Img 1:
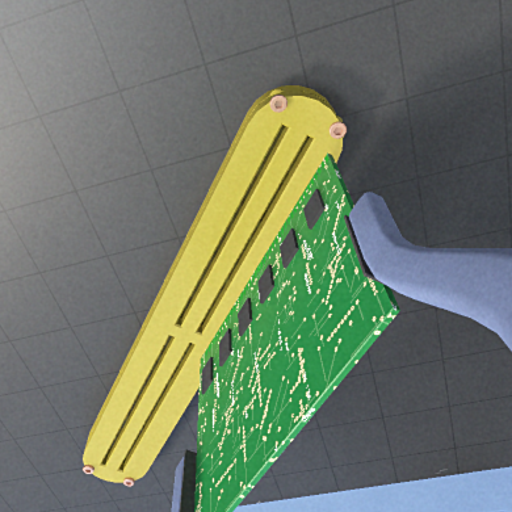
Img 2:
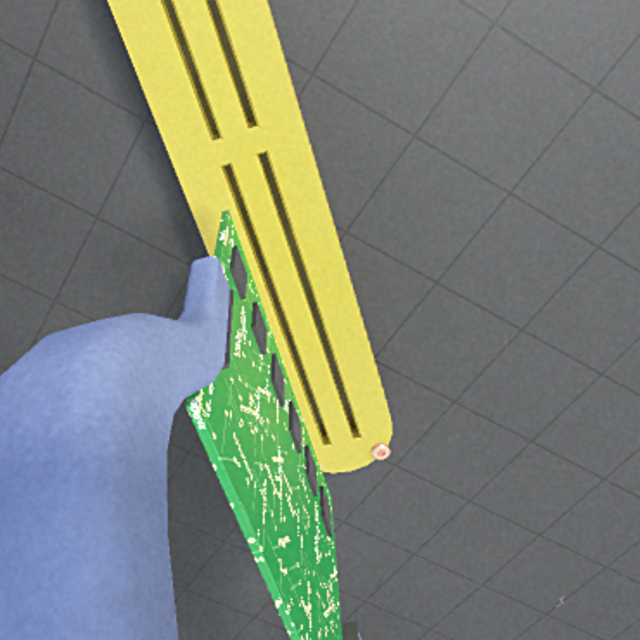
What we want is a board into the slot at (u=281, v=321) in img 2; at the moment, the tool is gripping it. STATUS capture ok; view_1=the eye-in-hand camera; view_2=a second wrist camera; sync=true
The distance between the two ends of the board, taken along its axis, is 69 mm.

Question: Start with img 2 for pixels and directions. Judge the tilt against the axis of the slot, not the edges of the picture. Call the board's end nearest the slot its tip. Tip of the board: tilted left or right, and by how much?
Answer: Right by 1.7°

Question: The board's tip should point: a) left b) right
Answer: a

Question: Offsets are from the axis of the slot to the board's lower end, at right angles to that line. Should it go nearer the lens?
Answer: Yes
